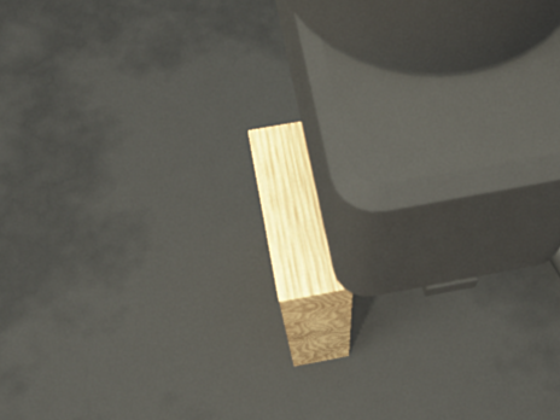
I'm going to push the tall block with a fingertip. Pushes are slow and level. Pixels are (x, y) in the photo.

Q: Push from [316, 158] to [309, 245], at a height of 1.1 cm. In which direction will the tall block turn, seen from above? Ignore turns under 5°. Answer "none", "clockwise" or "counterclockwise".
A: none
